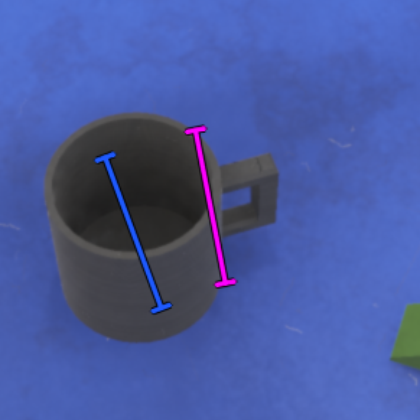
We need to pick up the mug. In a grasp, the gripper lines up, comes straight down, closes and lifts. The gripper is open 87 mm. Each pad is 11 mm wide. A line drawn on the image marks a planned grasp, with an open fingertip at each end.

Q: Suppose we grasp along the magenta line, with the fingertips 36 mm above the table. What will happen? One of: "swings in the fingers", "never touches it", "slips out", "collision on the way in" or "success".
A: success
